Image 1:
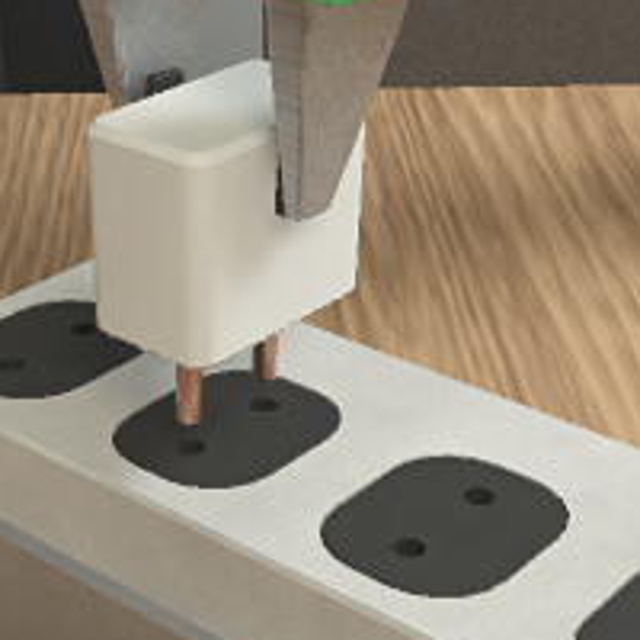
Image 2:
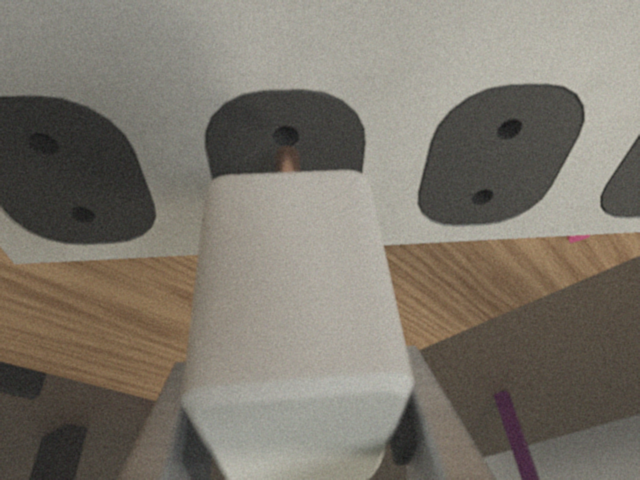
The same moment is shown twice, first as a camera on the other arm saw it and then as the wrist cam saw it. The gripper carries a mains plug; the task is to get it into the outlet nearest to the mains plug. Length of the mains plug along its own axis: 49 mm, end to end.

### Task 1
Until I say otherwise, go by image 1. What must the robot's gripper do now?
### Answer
It's lined up and straight, so push it straight in.
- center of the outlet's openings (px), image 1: [227, 425]
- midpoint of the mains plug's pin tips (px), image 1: [228, 398]
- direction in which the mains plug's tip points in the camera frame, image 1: [0.01, 0.79, 0.62]
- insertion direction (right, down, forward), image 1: [0.01, 0.79, 0.62]
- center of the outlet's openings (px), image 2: [287, 173]
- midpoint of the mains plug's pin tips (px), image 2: [288, 190]
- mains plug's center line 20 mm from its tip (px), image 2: [293, 271]
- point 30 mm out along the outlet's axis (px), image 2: [293, 294]
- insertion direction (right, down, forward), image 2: [-0.09, -0.76, 0.65]
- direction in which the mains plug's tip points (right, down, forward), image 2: [-0.09, -0.76, 0.65]
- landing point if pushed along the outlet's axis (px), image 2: [288, 173]
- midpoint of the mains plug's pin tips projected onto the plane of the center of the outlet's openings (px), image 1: [228, 425]
